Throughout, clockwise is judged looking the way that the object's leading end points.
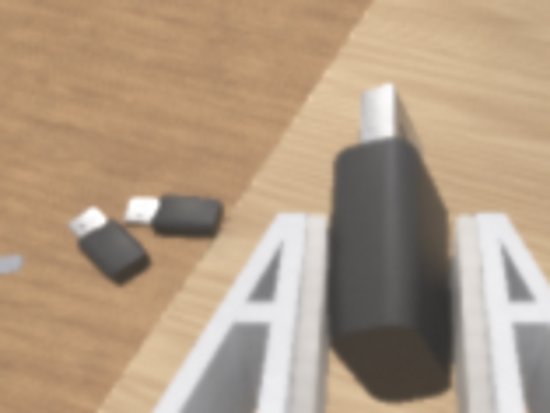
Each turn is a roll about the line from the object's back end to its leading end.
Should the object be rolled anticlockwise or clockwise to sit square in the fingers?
clockwise
